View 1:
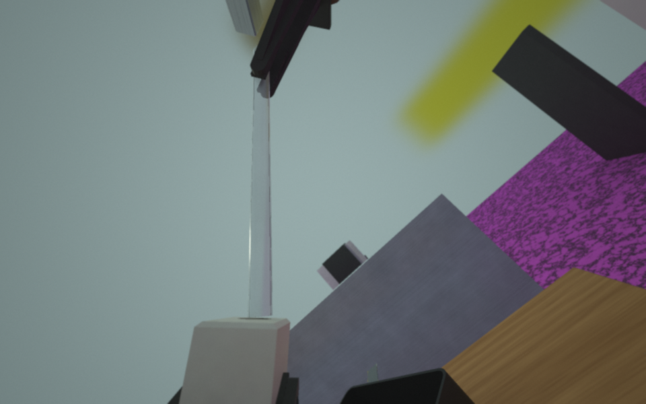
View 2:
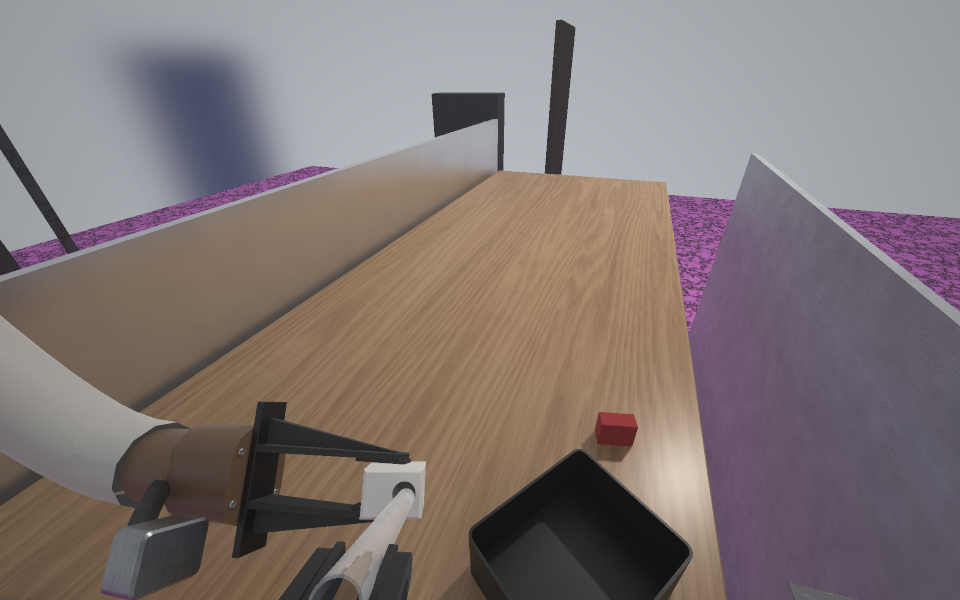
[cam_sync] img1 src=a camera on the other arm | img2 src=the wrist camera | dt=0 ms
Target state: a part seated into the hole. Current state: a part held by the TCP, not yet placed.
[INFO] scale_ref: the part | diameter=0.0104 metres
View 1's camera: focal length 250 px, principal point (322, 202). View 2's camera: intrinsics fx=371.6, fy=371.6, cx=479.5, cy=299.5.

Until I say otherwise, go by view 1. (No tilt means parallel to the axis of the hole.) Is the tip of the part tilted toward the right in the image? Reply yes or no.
yes
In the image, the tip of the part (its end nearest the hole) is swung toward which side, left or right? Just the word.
right
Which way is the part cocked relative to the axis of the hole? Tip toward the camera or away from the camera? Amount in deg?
Toward, 1.8°
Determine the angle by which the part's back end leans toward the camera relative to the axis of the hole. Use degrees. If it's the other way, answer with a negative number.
-1.8
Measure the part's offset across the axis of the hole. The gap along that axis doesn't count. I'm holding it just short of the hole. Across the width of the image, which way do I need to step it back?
To the left.
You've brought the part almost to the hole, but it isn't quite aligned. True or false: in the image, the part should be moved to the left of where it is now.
True
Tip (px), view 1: (260, 316)
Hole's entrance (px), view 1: (254, 318)
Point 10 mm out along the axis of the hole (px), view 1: (257, 293)
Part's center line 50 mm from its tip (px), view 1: (260, 208)
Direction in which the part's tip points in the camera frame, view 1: [0.09, 0.92, -0.38]
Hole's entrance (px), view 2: (403, 494)
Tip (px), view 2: (405, 497)
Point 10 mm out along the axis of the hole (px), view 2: (402, 498)
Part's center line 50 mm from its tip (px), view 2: (397, 511)
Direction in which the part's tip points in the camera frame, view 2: [-0.10, 0.37, 0.92]
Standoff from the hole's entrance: 1 mm
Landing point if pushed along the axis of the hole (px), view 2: (405, 497)
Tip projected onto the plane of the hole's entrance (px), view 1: (259, 318)
